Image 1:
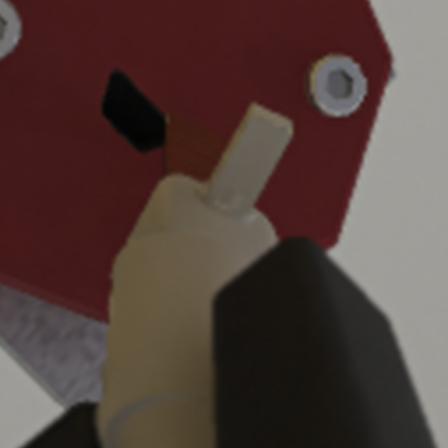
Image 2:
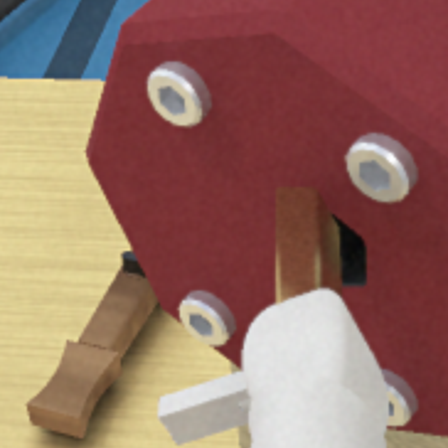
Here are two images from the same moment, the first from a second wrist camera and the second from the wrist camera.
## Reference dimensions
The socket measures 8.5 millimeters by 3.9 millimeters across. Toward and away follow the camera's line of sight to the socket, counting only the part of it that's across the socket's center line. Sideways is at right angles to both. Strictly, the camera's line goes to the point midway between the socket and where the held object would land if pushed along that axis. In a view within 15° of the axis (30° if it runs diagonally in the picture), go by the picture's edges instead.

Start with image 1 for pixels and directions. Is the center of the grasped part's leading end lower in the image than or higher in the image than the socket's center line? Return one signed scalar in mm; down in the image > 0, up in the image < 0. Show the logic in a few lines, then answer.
Tip at (198, 142), socket at (134, 116)
Gap along the axis ≈ 2.0 mm
Pushed straight in, it lands at (190, 143)
Its miss has a component of 33.1 px down in the image
Scale that way ≈ 10.97 px/mm
Offset = 33.1 / 10.97 = 3.0 mm
So: +3.0
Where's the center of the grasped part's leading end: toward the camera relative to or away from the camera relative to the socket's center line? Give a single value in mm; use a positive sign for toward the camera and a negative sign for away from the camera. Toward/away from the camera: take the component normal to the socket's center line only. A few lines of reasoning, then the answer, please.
Image 1: tip at (198, 142), socket at (134, 116)
Image 2: tip at (310, 213), socket at (345, 255)
Let g be the gap along the axis, d the offset away from image 1's camera, and s the offset downward in image 1
s ≈ 3.0 mm
In image 1 it looks 5.5 mm out along the axis: 0.34 g + 0.94 d - 0.03 s = 5.5
In image 2 it looks -0.7 mm out along the axis: 0.79 g - 0.1 d - 0.6 s = -0.7
Solving: g = 2.1 mm, d = 5.2 mm
So: -5.2
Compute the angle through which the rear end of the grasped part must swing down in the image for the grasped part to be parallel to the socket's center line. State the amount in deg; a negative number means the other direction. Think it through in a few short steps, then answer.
Tip at (198, 142)
30 mm back along its center line: (199, 318)
If it were straight, that would be at (350, 129)
The difference has a component of 170.4 px down in the image
At about 13.96 px/mm, that's 170.4 / 13.96 = 12.2 mm
Its rear end leans asin(12.2 / 30) = 24° that way, so its tip points up in the image
So: -24
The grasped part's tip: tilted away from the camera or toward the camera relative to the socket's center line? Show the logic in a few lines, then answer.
Tip at (198, 142)
30 mm back along its center line: (199, 318)
If it were straight, that would be at (350, 129)
The difference has a component of 143.4 px toward the camera
At about 12.39 px/mm, that's 143.4 / 12.39 = 11.6 mm
Its rear end leans asin(11.6 / 30) = 23° that way, so its tip points away from the camera
So: Away
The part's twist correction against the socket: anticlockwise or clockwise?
The twist correction is clockwise.
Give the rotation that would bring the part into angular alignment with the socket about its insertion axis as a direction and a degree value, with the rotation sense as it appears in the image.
clockwise 22 deg
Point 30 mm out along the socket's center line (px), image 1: (270, 97)
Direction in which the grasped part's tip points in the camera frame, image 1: [0.00, -0.25, 0.97]
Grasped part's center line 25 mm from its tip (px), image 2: (317, 420)
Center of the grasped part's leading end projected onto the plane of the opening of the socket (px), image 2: (323, 200)
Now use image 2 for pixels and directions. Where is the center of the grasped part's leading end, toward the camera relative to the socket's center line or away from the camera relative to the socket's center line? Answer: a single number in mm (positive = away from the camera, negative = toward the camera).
-3.7
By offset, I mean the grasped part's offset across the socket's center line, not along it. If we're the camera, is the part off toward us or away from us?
toward us
